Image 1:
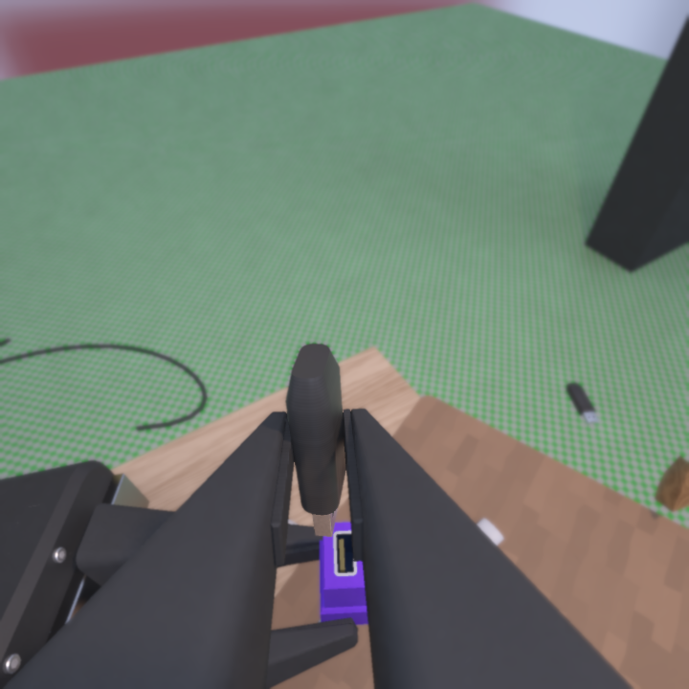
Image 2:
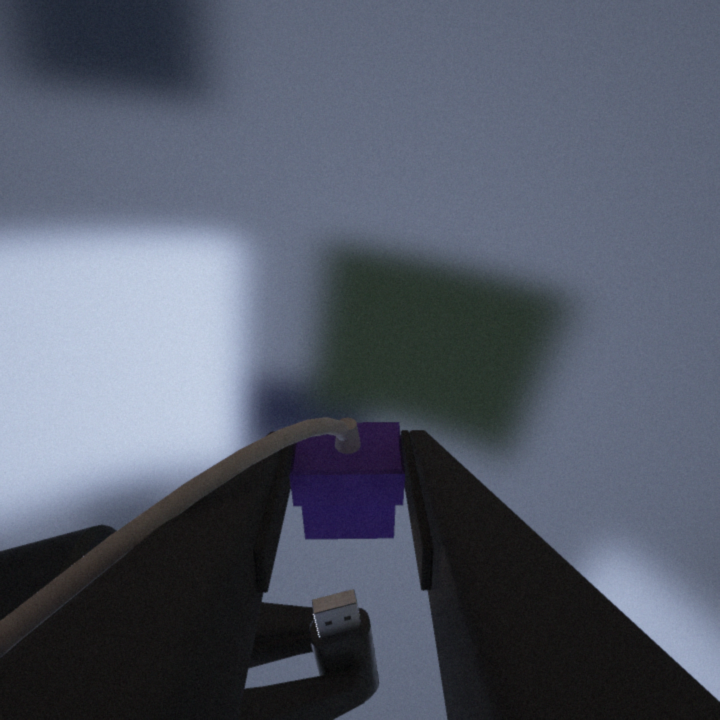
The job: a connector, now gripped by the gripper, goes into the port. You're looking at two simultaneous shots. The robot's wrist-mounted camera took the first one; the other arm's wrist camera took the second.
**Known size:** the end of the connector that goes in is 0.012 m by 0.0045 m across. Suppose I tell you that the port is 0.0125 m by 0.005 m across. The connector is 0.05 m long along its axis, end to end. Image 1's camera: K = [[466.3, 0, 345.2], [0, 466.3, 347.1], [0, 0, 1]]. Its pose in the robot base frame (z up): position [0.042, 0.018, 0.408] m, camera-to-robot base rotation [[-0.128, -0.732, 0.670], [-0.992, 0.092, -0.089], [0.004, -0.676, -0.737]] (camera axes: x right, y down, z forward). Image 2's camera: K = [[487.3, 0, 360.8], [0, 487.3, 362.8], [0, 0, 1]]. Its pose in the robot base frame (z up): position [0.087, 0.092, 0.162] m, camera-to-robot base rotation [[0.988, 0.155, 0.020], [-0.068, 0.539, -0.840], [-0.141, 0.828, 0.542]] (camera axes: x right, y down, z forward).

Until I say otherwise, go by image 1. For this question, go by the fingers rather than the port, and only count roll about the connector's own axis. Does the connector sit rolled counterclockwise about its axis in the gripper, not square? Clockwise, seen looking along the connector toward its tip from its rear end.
No
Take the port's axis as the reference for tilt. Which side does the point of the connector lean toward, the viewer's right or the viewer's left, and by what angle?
The viewer's right, 2°
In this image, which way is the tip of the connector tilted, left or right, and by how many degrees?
Right, 2 degrees
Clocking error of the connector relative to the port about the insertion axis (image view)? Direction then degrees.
CW 11 deg
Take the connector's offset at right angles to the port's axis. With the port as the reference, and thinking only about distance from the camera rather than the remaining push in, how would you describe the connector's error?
Closer to the camera than the target
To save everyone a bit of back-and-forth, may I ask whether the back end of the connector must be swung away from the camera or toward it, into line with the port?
Toward
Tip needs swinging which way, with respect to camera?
Away from the camera.
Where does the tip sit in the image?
[327, 516]
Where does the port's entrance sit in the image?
[344, 552]
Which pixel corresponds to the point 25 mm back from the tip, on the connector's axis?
[320, 448]
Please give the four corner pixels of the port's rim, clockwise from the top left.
[336, 534], [351, 533], [354, 572], [337, 573]
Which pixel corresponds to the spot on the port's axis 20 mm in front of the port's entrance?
[344, 517]
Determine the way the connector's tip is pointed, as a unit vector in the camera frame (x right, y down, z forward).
[0.04, 0.83, 0.56]
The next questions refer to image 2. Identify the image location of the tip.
[334, 600]
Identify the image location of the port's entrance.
[349, 516]
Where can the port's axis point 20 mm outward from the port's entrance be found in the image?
[351, 566]
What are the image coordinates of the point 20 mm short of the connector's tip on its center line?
[342, 641]
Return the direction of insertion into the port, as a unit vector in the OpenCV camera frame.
[-0.01, -0.83, -0.55]
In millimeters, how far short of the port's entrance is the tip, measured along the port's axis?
29 mm
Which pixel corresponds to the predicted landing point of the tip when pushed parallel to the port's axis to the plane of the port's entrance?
[329, 532]
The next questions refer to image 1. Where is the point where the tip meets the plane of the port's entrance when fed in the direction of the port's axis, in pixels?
[330, 568]
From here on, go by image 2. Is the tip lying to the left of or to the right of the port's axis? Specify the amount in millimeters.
5 mm left
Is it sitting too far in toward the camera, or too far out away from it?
Too far in toward the camera
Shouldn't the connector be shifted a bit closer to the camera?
No
